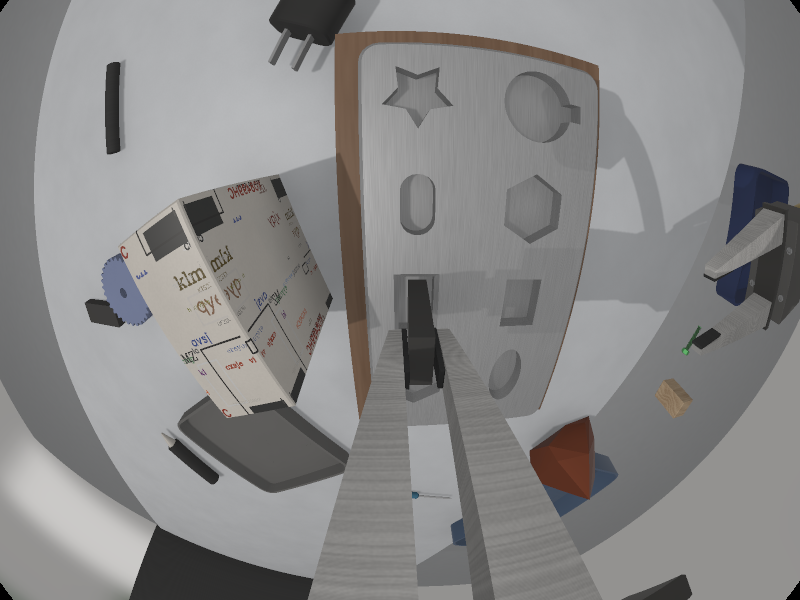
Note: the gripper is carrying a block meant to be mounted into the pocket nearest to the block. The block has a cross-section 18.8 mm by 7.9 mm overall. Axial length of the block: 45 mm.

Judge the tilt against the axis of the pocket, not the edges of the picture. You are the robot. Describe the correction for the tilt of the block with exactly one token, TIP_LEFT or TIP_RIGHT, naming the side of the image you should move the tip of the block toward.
TIP_LEFT

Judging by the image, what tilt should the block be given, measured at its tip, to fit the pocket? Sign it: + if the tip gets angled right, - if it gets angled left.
-3°

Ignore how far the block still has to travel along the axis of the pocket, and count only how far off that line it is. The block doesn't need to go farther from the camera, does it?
Yes, it does.

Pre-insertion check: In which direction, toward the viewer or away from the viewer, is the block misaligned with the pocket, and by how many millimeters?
Toward the viewer, 3.9 mm

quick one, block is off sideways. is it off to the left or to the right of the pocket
to the right

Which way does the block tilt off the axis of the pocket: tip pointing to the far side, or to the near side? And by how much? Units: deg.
far side, 1°
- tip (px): [416, 299]
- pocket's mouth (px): [416, 305]
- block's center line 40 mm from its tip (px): [420, 353]
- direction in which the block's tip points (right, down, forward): [0.02, -0.44, 0.90]
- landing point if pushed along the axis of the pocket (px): [416, 297]
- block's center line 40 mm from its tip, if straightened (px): [426, 353]
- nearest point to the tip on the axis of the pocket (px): [416, 307]
